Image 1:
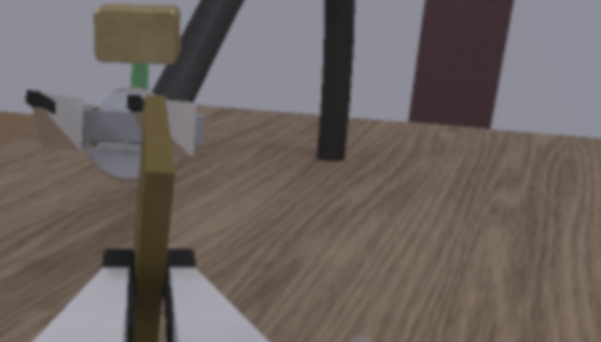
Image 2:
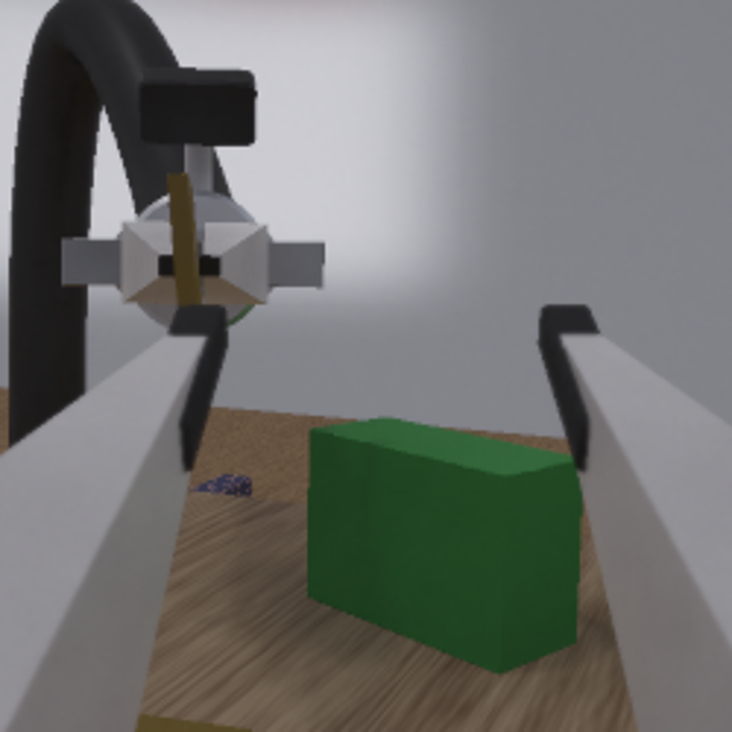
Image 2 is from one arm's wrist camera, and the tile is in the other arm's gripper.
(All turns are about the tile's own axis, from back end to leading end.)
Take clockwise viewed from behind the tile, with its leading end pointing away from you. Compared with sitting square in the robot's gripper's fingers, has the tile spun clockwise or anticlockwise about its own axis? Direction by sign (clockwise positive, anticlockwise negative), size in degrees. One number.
5
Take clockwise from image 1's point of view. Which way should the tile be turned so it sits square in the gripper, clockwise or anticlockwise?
anticlockwise
